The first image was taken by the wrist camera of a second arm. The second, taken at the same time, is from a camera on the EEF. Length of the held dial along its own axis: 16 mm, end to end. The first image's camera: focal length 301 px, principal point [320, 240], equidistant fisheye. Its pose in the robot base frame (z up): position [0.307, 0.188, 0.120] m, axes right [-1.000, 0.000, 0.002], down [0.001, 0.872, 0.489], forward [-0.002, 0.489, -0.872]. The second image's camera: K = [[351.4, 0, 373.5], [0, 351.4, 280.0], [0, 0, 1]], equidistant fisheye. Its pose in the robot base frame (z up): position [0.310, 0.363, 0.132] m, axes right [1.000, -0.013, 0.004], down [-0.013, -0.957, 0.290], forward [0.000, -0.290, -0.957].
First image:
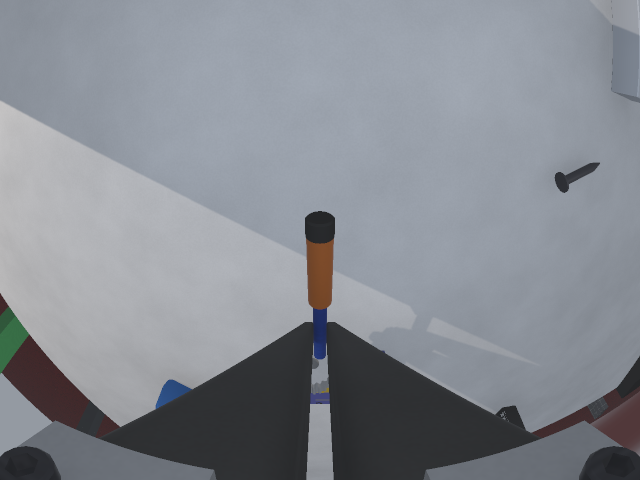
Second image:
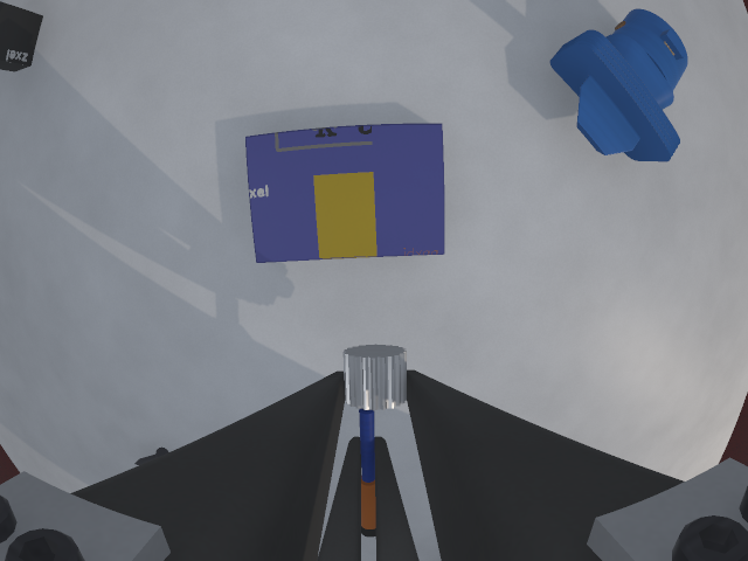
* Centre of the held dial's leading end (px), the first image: [312, 363]
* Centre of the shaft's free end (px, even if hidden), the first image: [320, 355]
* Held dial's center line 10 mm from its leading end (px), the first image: [313, 371]
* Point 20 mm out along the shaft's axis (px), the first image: [320, 378]
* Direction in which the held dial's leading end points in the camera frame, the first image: [-0.01, -0.70, -0.71]
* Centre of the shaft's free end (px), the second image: [366, 408]
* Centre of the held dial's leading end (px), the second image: [375, 399]
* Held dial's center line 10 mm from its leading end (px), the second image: [375, 369]
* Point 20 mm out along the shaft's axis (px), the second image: [365, 353]
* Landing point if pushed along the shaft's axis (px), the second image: [375, 410]
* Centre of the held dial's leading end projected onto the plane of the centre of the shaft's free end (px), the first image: [312, 358]

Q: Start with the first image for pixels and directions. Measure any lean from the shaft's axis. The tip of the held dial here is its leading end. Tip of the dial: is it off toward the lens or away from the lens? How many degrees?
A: Toward the lens, 11°

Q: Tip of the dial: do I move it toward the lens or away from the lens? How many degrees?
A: Away from the lens, 11°

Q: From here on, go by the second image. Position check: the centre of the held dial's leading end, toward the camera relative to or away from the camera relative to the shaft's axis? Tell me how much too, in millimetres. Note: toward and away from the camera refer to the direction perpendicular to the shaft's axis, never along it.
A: 1.3 mm toward

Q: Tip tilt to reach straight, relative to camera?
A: 11° away from the camera.

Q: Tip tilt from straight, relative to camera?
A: 11° toward the camera.
